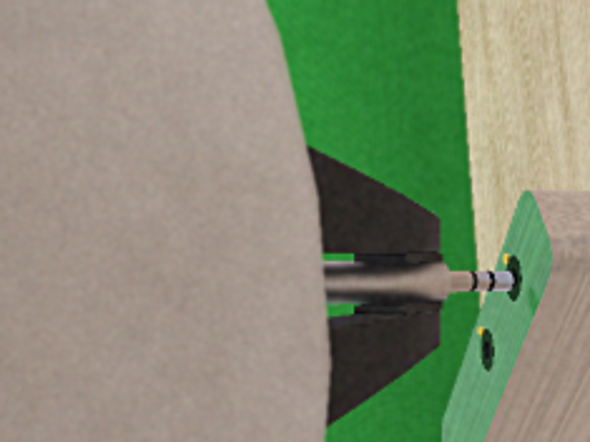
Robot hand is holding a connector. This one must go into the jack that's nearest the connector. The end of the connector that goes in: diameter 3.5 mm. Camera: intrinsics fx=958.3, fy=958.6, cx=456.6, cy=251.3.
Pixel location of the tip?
[509, 280]
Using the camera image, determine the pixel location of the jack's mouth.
[513, 278]
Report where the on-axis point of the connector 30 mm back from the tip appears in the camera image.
[352, 282]
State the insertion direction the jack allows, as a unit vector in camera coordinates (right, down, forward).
[0.96, 0.00, 0.29]
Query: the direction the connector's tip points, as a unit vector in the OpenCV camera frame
[0.84, 0.01, 0.54]
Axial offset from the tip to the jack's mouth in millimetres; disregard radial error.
3.3 mm
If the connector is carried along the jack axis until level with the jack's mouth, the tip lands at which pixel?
[527, 280]
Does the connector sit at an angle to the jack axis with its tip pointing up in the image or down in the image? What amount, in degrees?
0°
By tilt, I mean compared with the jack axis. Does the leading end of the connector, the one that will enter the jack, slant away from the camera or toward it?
away
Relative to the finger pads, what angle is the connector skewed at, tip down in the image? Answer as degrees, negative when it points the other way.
0
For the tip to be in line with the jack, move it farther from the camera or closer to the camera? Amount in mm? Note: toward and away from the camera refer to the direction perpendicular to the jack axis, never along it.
farther, 6.9 mm
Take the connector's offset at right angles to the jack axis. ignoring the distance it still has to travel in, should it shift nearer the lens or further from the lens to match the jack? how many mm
further from the lens, 6.9 mm
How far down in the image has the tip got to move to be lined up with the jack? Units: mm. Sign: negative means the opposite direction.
-0.4
